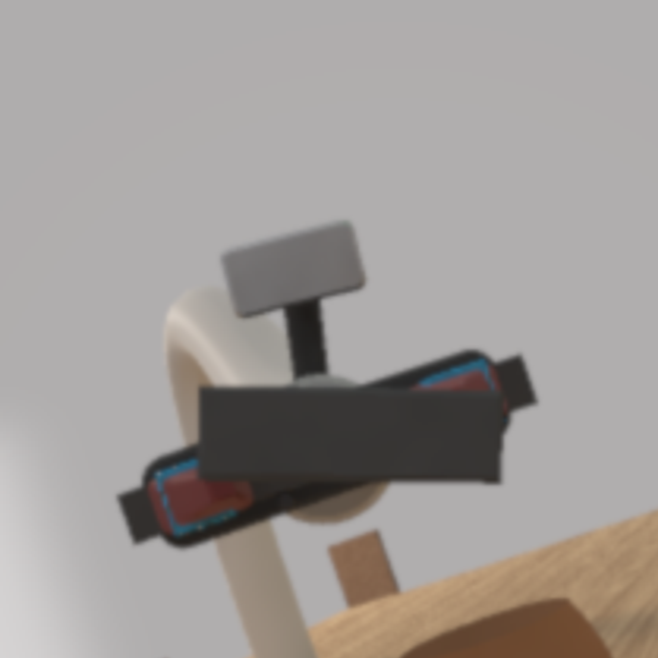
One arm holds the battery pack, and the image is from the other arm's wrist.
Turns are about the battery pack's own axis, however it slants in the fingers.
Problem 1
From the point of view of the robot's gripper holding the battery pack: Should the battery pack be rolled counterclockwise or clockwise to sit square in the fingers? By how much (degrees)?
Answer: clockwise, 20.1°

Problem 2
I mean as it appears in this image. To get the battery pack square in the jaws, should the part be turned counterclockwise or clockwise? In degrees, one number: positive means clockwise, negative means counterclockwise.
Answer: -20.1
